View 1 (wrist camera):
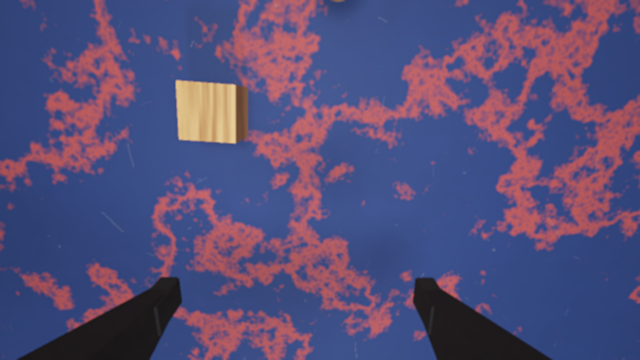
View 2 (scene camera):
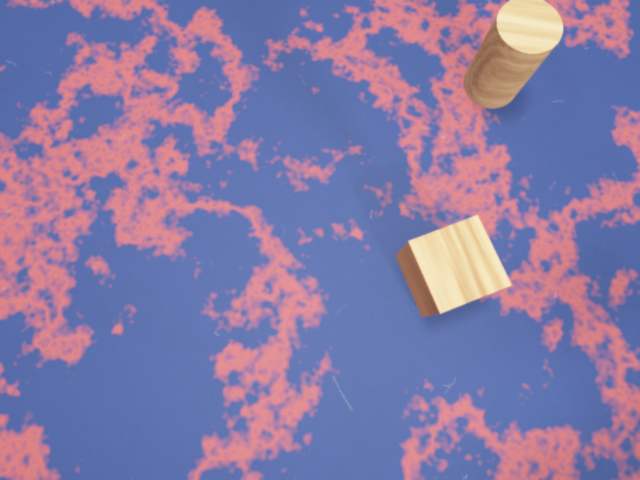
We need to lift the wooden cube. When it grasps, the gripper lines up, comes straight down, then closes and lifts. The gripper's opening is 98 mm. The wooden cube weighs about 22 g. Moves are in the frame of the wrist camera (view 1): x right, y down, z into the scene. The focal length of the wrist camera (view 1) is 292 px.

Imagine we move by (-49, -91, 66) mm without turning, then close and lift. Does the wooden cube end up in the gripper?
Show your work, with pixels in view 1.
Open fingertips: (153, 110) and (305, 112)
Their height above the table: 11 mm
Way in: clear.
The fingers overlap it by 22 mm from their tips.
Width at the pads: 32 mm
Once gripped, the pads press on it head-on.
Weight: about 22 g
Center of mass: (215, 111), 1 mm horizontally from the middle of where it's gripped
The pads can hold that.
Answer: Yes.

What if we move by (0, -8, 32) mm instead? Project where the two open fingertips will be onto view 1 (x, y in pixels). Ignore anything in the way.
(210, 251) and (394, 252)

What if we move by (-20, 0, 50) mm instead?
(186, 258) and (352, 258)
